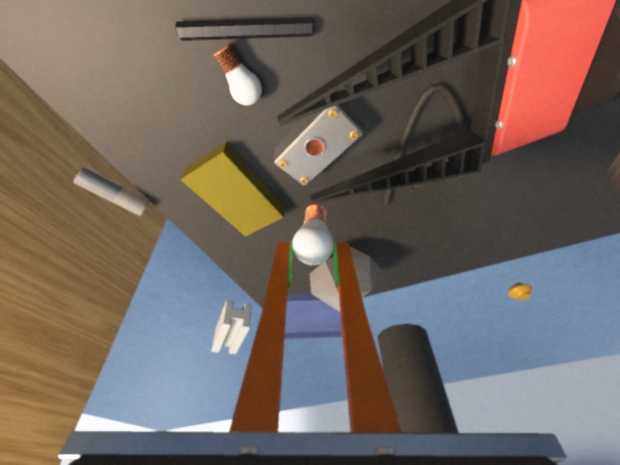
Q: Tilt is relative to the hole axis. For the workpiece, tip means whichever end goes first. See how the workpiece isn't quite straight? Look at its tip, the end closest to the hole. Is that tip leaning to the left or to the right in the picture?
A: Right

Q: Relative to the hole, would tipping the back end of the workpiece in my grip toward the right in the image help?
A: Yes

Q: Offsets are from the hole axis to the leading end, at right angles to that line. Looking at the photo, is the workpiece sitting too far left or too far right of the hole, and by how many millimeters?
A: Too far left, 3.8 mm

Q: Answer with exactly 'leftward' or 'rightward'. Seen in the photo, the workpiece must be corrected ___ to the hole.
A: rightward

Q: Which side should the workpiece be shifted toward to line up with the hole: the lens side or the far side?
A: the lens side

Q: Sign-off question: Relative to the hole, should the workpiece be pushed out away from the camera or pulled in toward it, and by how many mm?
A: In toward the camera, 2.4 mm
